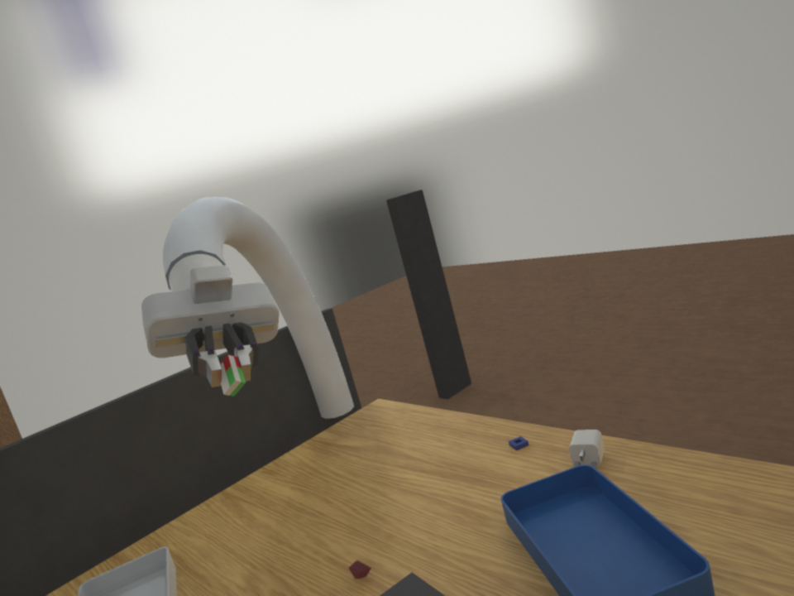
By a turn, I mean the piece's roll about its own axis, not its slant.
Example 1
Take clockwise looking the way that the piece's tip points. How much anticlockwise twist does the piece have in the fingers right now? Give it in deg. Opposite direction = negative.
31
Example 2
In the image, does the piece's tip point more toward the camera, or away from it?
toward
